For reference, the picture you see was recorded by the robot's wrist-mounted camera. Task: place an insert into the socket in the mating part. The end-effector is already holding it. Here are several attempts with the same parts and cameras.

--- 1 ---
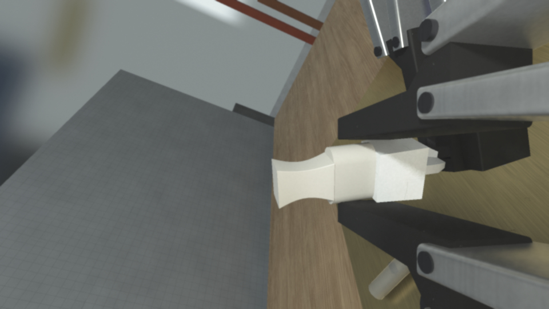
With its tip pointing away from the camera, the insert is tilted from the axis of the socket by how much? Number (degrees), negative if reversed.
-2

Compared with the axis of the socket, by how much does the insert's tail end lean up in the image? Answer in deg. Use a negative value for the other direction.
0

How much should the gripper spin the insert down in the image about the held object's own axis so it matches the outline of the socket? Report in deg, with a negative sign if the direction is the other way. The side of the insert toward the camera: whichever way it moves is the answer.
-21

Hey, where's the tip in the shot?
[438, 161]

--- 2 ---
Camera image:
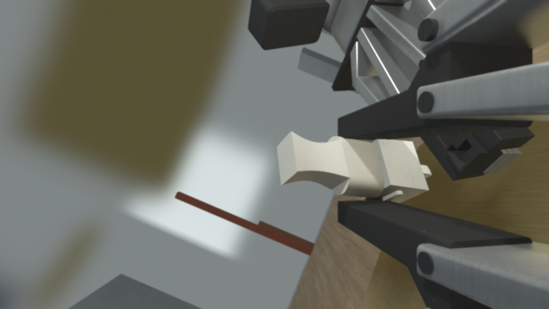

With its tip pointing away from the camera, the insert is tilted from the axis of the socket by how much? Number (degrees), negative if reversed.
+12

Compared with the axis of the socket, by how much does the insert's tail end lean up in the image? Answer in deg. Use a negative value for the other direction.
+6

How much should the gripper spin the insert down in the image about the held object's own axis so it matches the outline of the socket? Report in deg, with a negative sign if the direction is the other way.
-13

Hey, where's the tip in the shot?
[423, 176]

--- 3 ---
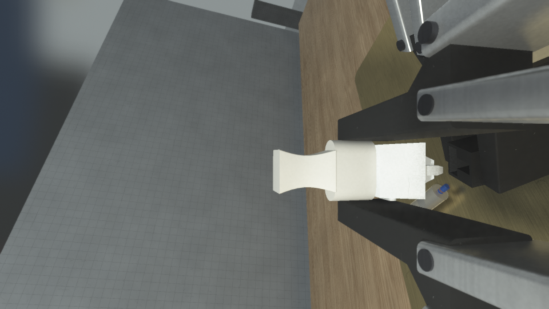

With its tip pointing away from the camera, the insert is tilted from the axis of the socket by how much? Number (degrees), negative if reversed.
+14

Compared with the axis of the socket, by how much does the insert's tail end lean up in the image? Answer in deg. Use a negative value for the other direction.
+12

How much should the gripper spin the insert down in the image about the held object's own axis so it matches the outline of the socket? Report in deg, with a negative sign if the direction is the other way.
+17

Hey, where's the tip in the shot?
[436, 169]

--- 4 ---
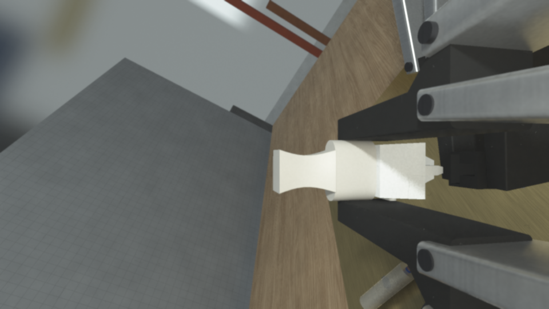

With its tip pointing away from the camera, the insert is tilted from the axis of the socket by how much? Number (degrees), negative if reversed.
0

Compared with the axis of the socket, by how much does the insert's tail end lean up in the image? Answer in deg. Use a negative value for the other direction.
0

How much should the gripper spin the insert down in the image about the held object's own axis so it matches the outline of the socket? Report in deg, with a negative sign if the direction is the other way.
0

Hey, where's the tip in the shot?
[436, 169]

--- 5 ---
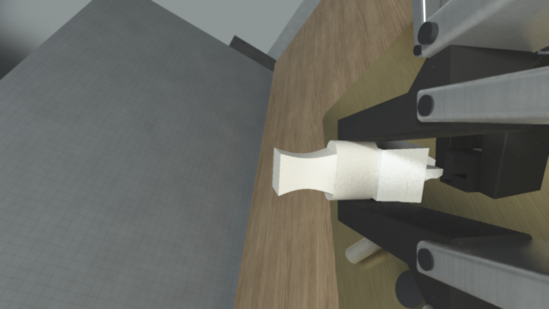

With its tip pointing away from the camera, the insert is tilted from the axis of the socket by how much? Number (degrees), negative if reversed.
0

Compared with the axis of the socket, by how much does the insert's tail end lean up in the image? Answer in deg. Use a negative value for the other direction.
0

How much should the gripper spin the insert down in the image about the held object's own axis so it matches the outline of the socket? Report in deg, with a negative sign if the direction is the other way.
0

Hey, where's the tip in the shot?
[436, 169]

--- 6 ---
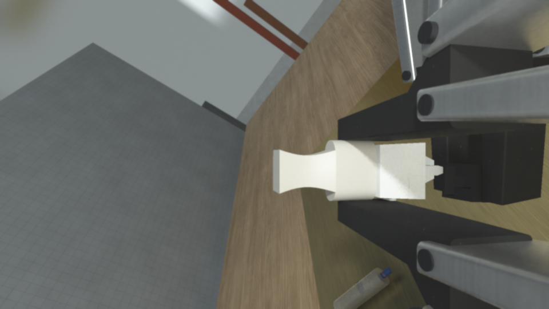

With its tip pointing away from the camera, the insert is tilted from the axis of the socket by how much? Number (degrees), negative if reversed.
-6

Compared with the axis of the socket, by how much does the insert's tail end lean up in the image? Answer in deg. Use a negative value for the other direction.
-3

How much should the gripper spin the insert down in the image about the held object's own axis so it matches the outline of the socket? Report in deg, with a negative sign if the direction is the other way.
+1

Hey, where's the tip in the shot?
[436, 169]

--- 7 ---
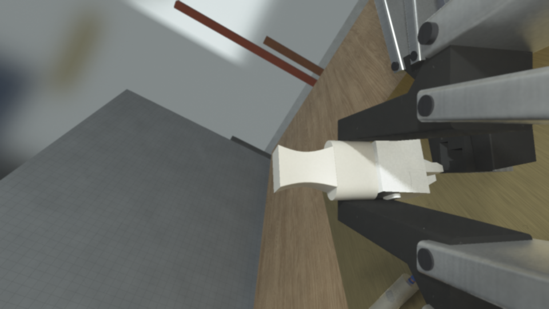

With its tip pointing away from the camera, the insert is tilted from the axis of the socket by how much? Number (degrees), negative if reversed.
-1

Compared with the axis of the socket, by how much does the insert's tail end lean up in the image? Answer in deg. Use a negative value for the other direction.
+1

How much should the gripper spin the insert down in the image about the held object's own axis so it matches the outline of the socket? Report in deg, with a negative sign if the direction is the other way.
+11

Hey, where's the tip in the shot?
[436, 170]

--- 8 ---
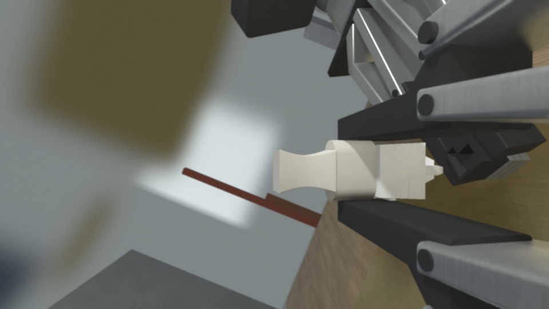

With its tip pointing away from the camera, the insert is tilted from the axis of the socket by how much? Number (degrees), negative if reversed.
+1

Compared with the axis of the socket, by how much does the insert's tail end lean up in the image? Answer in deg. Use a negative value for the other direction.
+1

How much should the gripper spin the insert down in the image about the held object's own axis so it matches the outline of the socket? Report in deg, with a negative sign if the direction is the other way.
-36

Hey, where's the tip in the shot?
[436, 169]
